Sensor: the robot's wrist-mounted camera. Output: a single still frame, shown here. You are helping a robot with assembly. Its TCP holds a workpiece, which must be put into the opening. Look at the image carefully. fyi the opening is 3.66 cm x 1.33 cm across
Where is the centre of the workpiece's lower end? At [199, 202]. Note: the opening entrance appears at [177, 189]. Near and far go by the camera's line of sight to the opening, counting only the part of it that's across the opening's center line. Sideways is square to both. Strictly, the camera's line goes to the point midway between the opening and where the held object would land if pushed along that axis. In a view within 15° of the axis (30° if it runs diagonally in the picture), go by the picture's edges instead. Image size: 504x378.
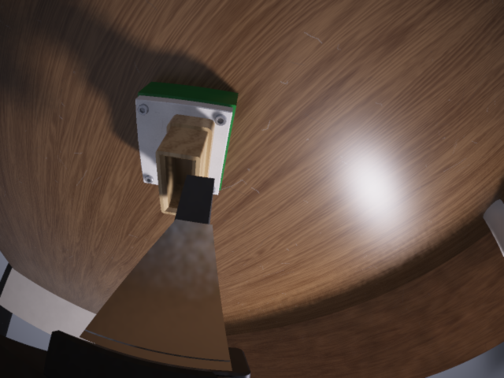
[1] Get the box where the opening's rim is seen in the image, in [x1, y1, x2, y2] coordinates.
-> [163, 158, 191, 213]

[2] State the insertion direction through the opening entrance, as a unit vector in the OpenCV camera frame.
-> [0.00, -0.68, 0.73]

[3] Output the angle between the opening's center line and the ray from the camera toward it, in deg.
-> 47.4 degrees

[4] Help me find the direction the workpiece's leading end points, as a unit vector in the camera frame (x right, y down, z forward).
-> [-0.02, -0.68, 0.73]

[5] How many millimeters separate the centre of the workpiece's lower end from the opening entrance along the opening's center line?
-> 7.1 mm

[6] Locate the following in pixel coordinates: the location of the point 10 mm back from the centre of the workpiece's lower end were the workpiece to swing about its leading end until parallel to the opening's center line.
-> [196, 219]

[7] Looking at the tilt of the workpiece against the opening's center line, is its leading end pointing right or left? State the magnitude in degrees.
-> Left, 1.2 degrees

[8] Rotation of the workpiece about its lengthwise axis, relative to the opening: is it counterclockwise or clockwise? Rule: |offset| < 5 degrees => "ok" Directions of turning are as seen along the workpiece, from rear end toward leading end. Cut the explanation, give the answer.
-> ok

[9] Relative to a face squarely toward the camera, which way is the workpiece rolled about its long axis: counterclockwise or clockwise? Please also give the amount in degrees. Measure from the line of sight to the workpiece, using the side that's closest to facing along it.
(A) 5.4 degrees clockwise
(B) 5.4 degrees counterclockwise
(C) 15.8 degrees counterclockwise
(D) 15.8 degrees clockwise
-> B
